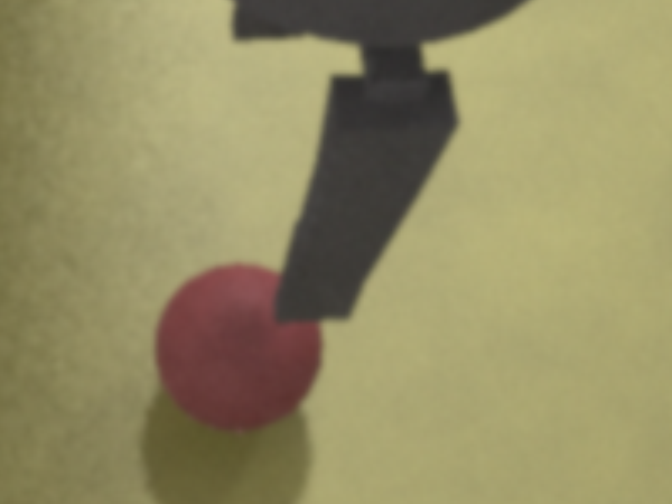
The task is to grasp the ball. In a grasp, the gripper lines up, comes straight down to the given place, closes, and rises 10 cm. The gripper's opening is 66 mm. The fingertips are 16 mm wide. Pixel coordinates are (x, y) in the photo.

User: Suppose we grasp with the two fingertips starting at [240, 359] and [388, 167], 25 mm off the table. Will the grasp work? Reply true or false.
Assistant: false
